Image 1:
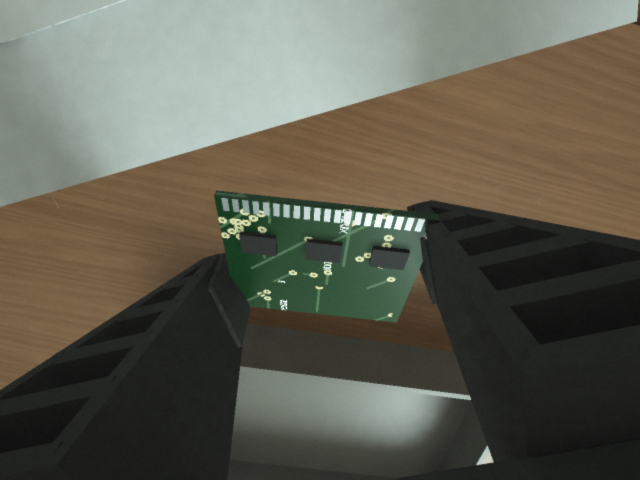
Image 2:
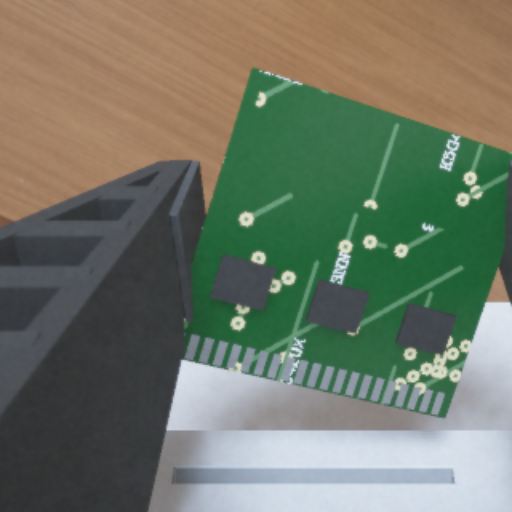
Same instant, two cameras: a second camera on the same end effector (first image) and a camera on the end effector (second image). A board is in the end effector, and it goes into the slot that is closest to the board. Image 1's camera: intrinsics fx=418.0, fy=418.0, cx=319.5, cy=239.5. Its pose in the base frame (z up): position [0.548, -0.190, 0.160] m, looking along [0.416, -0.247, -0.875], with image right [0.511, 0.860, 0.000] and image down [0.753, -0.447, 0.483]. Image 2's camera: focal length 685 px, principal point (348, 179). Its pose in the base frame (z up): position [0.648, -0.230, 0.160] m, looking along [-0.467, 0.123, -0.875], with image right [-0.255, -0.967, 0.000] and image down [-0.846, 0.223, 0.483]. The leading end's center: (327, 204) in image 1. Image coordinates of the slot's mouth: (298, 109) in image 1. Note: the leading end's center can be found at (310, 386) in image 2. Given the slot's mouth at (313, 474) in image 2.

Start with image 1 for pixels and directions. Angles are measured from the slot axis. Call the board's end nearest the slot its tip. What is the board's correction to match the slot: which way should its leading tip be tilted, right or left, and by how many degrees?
Left, 15 degrees

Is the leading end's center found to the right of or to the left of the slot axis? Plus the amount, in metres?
0.000 m

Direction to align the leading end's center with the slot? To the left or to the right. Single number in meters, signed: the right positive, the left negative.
0.000

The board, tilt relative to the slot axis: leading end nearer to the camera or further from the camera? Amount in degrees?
Nearer, 25°

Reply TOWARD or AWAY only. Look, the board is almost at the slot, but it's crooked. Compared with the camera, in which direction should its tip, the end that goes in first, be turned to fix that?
AWAY

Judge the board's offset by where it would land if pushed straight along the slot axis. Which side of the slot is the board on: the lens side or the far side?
the far side

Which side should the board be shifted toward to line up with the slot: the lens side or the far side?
the lens side

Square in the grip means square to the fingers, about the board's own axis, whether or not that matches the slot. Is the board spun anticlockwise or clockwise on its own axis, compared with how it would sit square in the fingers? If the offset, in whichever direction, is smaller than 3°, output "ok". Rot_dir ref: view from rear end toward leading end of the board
Anticlockwise

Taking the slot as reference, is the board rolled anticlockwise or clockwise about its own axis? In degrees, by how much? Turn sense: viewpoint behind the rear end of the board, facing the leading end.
Anticlockwise, 8°
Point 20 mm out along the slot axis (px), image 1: (329, 212)
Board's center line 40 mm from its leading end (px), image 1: (316, 308)
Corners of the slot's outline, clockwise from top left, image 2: (175, 466), (452, 466), (455, 483), (170, 483)
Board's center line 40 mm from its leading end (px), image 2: (395, 127)
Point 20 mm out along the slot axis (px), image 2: (310, 383)
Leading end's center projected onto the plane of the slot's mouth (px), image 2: (313, 471)
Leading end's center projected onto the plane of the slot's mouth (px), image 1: (298, 108)
